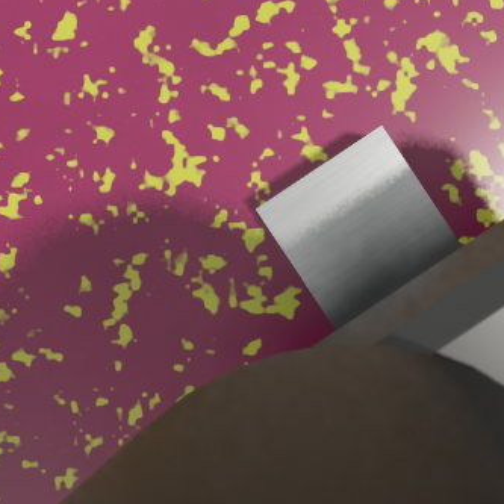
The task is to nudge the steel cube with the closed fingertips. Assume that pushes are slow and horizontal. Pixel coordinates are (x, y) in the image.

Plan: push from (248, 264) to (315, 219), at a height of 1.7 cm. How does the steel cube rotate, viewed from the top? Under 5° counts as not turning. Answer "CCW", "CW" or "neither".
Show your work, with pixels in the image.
In the image, it goes mostly right.
The center of mass is at (365, 226).
The push's line passes above the center of mass.
Pushing right, above the center of mass, turns it clockwise.
Answer: CW
